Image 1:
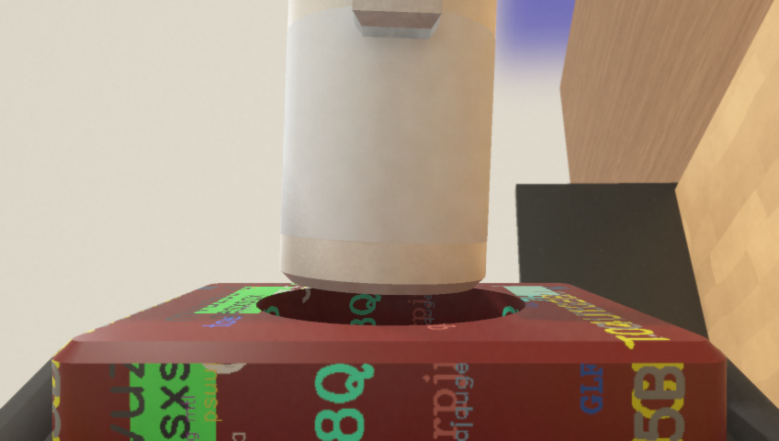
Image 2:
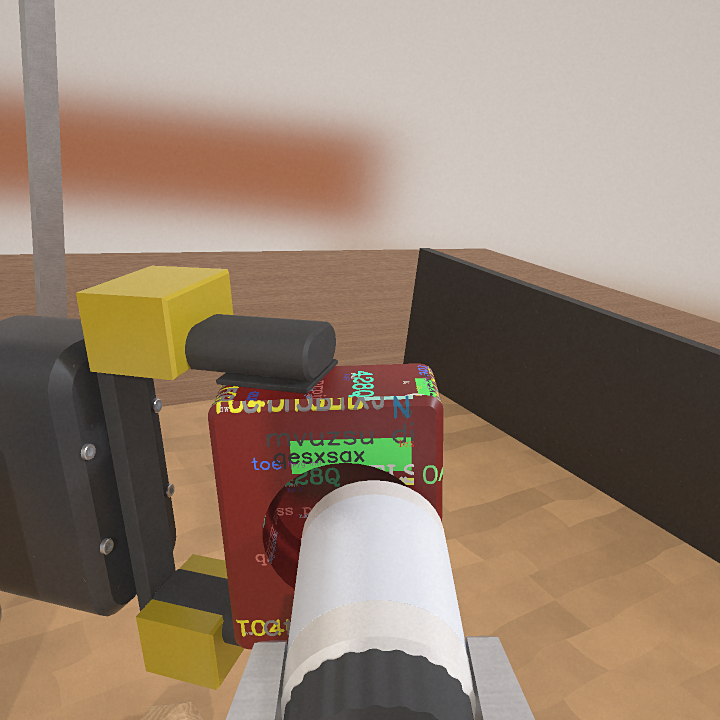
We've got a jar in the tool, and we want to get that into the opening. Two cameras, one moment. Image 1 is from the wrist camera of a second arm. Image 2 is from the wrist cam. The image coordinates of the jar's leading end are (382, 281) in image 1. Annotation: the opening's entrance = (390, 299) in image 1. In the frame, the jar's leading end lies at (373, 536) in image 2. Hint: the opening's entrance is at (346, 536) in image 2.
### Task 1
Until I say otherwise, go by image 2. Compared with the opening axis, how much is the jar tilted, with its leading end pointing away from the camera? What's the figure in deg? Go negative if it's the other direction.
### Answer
-2

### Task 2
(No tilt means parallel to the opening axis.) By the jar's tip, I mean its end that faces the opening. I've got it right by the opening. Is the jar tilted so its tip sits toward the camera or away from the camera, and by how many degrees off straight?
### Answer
Tip toward the camera, 2°

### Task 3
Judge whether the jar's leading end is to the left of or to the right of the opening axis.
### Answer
right

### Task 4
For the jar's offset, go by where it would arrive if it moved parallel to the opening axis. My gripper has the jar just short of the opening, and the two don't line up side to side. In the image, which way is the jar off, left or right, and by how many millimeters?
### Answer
Right, 7.4 mm

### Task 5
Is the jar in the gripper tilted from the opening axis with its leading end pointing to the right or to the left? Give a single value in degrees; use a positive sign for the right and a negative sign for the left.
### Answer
0

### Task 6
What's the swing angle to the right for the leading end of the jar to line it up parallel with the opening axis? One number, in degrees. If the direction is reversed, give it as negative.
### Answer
0

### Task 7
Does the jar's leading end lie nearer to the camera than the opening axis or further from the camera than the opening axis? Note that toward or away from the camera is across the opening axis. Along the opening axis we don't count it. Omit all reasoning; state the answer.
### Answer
nearer

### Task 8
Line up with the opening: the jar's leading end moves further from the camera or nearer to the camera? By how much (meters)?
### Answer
further, 0.0018 m
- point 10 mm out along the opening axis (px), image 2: (345, 559)
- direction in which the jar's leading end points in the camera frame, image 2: [0.00, -0.38, 0.92]
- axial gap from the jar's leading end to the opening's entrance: 0.0024 m
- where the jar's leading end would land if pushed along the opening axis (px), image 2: (372, 531)
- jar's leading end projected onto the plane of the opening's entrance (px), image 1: (382, 294)

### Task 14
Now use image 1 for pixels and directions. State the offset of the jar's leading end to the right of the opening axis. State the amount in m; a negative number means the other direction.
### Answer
-0.0016

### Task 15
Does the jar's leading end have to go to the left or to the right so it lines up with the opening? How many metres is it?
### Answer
right, 0.0016 m
